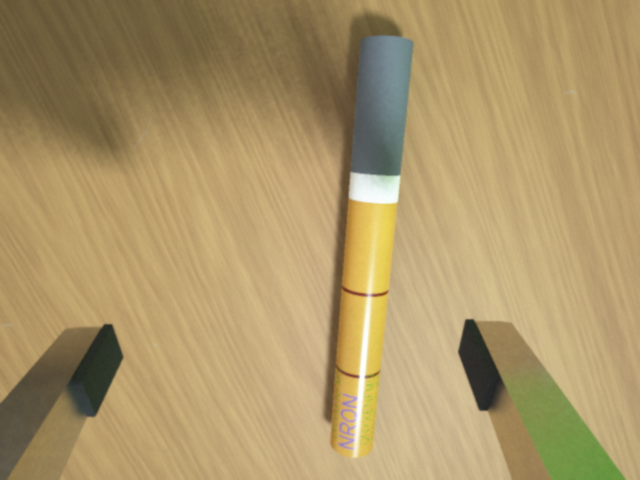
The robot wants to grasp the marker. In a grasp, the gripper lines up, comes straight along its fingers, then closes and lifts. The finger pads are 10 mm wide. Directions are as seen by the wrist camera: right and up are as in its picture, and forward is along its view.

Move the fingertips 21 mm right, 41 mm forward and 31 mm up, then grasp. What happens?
The fingers miss it, and close on air.

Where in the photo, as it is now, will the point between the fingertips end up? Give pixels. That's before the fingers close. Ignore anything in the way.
(369, 207)

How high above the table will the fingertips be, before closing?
19 mm

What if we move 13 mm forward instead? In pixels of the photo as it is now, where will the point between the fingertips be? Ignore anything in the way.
(293, 326)

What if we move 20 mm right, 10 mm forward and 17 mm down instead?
(376, 400)

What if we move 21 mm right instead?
(387, 337)
